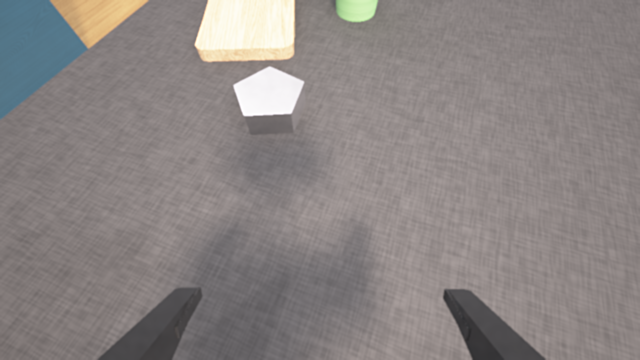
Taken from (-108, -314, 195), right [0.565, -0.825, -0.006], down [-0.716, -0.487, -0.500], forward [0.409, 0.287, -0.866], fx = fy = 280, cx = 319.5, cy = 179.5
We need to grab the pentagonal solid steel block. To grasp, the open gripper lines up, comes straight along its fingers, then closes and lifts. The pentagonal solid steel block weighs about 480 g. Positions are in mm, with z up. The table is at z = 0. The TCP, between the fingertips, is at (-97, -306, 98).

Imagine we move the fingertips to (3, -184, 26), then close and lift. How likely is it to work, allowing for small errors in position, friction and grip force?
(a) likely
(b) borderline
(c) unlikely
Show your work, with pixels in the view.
Open fingertips: (219, 108) and (314, 108)
Their height above the table: 26 mm
Way in: clear.
The fingers overlap it by 1 mm from their tips.
They meet a corner or a slope.
That's too steep for friction to hold.
Answer: c
